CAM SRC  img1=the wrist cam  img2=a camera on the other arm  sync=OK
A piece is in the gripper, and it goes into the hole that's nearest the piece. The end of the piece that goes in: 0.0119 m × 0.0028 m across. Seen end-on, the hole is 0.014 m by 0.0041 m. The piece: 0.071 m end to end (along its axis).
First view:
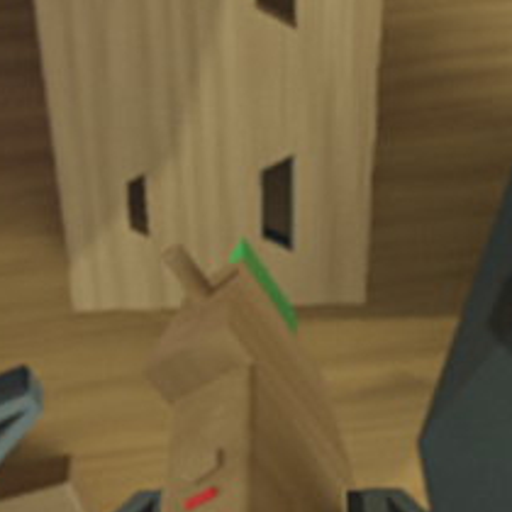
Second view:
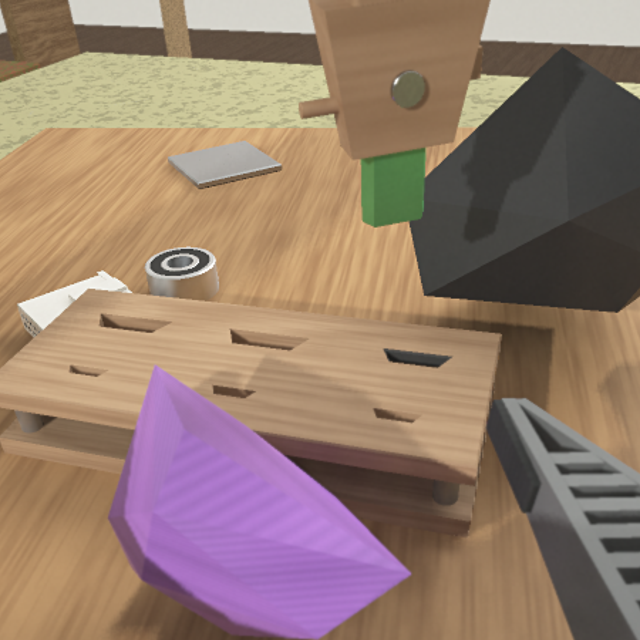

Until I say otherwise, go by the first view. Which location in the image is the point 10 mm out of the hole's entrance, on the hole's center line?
[282, 233]
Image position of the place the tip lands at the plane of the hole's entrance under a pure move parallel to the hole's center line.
[245, 177]
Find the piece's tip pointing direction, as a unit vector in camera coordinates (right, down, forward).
[-0.08, -0.63, 0.77]
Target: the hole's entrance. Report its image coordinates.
[277, 204]
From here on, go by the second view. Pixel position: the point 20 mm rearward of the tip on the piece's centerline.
[397, 106]
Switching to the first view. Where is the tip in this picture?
[259, 278]
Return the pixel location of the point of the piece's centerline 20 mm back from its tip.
[259, 361]
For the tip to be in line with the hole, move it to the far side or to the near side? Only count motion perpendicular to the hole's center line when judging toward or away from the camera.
Far side
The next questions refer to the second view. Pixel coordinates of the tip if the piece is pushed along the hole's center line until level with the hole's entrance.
[391, 368]
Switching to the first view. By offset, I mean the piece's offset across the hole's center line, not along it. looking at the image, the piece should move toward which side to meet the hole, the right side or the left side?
the right side
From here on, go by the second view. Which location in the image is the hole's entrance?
[415, 358]
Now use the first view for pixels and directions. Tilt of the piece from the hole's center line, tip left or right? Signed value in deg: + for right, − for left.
4
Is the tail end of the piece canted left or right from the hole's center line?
Left
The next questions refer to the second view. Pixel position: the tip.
[395, 220]
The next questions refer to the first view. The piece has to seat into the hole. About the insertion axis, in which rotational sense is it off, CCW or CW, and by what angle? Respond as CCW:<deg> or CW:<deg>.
CCW:32
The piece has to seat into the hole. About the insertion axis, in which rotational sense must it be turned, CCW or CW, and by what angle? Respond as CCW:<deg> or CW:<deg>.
CW:32
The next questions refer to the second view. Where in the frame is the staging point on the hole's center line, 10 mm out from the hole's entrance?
[417, 317]
